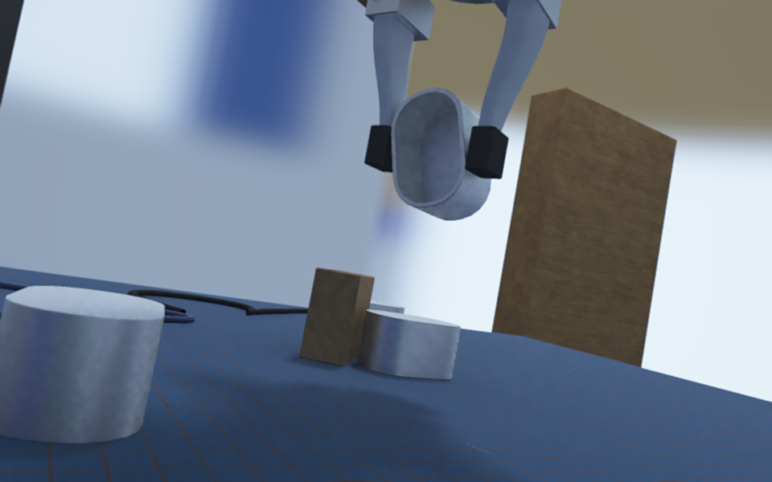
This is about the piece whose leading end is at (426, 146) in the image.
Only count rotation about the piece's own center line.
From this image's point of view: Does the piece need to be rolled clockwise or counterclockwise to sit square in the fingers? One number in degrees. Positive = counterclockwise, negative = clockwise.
-16
